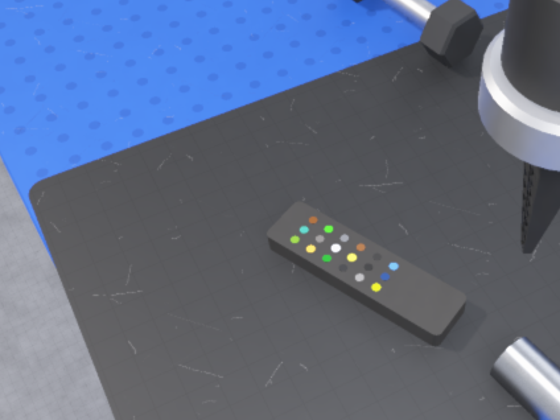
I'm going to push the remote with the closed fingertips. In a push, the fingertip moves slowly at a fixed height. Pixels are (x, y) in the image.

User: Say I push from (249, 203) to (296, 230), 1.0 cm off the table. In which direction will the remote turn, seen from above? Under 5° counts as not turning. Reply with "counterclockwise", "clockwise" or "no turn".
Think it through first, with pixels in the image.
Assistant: In the image, it goes mostly right.
The center of mass is at (364, 270).
The push's line passes through the center of mass.
Pushing right, through the center of mass, slides it with almost no turn.
Answer: no turn
